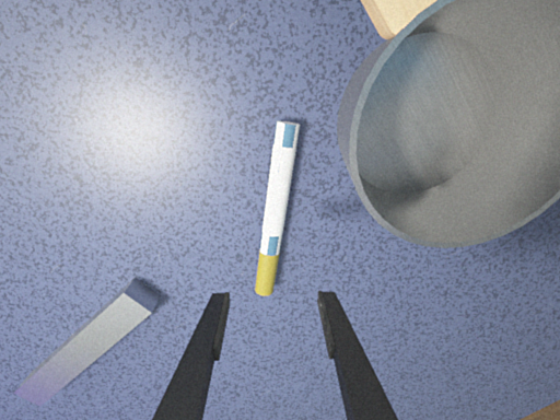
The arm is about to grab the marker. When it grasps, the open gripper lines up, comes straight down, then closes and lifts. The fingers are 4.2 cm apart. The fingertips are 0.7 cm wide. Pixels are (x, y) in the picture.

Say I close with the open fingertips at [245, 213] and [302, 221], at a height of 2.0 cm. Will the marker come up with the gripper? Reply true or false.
false
